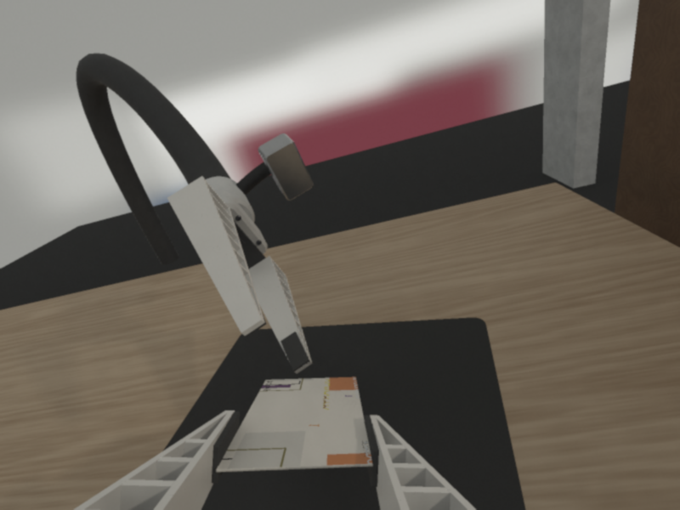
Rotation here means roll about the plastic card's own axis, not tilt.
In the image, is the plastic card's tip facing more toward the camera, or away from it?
Away
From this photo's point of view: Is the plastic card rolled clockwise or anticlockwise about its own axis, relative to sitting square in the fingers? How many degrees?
4 degrees anticlockwise
